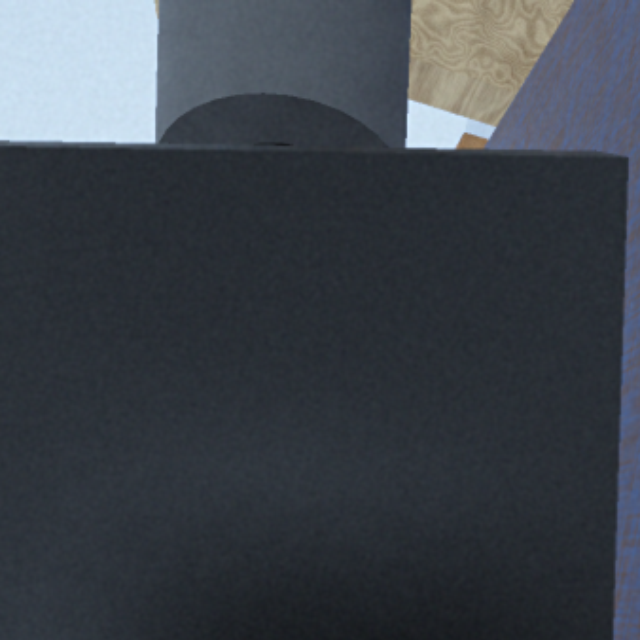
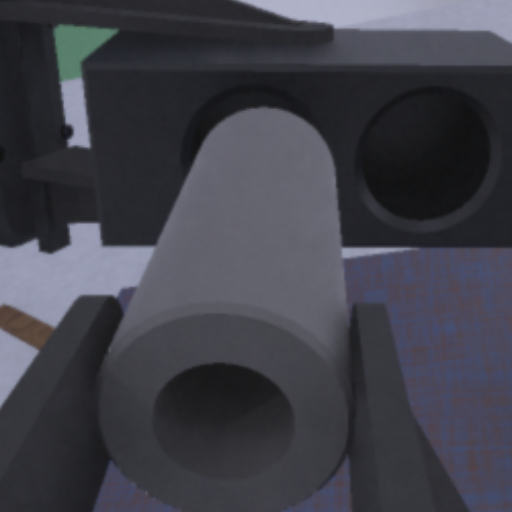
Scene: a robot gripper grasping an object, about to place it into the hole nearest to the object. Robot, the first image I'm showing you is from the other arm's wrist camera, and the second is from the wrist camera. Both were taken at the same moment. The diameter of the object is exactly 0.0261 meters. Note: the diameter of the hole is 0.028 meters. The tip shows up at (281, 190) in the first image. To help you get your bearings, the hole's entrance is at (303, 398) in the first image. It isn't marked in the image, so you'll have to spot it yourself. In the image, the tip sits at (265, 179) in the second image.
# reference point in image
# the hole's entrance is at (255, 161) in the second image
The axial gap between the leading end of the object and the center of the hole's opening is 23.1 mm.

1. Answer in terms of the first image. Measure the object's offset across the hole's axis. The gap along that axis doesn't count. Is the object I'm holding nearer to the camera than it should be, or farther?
It's farther than it should be.
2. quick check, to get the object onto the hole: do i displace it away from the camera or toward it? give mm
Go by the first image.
toward the camera, 3 mm
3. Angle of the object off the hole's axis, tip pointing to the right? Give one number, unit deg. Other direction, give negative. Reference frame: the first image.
0
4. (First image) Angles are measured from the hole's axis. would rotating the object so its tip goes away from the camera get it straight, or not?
no
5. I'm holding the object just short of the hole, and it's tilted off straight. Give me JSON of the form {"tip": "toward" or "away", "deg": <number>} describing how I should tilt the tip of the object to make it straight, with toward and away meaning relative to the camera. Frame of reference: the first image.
{"tip": "toward", "deg": 3}
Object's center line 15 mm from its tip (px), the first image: (286, 45)
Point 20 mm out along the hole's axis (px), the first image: (310, 205)
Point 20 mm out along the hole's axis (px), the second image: (253, 191)
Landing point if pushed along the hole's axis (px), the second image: (265, 145)
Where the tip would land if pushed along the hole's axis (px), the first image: (273, 406)
